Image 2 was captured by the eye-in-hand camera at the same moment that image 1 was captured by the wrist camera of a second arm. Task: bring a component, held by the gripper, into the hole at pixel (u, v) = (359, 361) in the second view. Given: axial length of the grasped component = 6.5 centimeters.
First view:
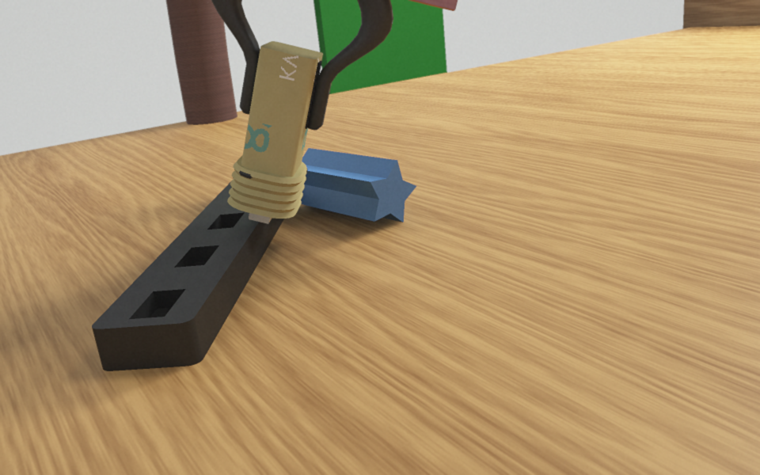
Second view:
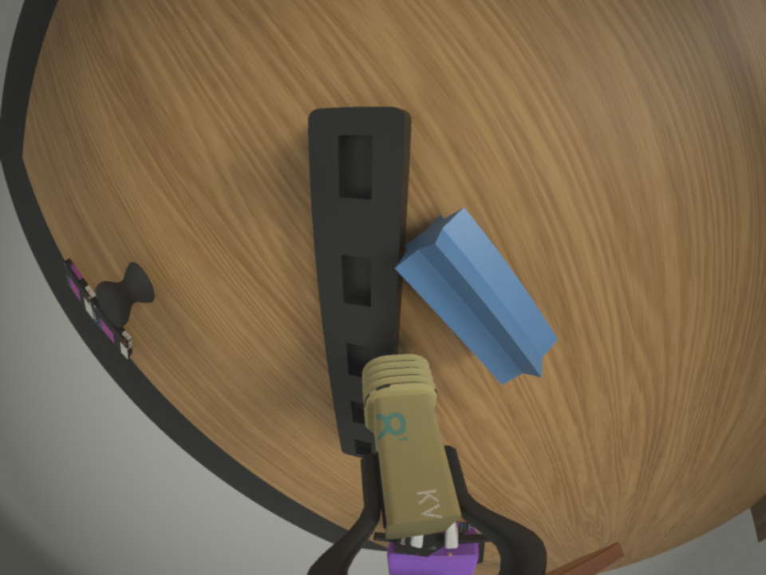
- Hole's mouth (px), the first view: (226, 220)
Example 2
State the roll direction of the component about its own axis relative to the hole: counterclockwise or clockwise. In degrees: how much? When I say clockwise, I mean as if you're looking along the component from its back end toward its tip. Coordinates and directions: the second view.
0 deg
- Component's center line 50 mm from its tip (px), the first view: (285, 89)
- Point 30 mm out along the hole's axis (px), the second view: (335, 418)
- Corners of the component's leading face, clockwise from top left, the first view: (257, 206), (276, 210), (268, 223), (248, 219)
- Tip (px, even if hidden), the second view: (393, 372)
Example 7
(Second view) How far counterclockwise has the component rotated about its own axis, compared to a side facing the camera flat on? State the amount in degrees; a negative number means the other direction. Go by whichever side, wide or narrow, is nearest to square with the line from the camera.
-9
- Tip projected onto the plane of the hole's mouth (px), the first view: (263, 218)
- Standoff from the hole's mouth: 1.5 mm
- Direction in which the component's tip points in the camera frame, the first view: [-0.22, 0.91, 0.35]
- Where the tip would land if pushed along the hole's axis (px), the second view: (394, 370)
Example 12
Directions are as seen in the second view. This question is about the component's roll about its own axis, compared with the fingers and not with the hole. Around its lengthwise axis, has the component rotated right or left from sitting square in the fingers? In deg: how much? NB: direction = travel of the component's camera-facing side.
0 deg
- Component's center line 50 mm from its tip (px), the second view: (413, 487)
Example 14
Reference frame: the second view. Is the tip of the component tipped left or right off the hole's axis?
Left
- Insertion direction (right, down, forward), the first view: [0.10, 0.94, 0.33]
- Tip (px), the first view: (263, 214)
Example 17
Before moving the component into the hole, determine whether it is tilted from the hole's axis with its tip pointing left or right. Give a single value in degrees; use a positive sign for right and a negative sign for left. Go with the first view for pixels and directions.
-18
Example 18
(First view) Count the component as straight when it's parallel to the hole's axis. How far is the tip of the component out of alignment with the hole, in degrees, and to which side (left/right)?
18 degrees, left
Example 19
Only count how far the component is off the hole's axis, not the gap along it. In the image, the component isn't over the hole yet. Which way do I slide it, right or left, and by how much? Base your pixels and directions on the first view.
Left, 14.4 mm
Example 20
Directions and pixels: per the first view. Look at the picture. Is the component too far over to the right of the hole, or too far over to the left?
right
